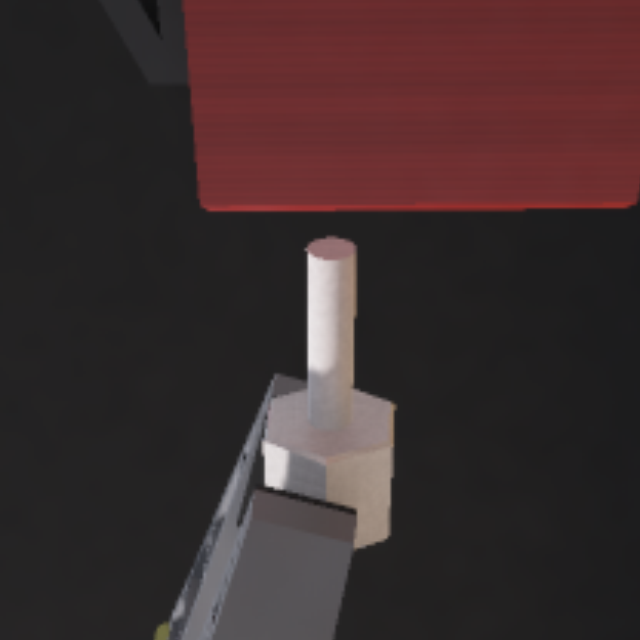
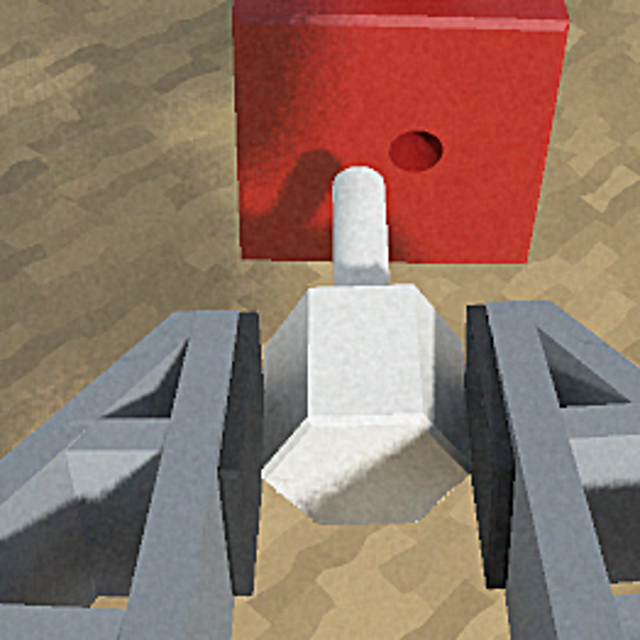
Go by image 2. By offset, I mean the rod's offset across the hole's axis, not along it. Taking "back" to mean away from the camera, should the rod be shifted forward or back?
back
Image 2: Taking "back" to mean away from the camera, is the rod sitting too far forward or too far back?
too far forward
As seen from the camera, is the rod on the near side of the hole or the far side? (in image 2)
near
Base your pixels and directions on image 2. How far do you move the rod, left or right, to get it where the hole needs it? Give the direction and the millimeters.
6 mm right
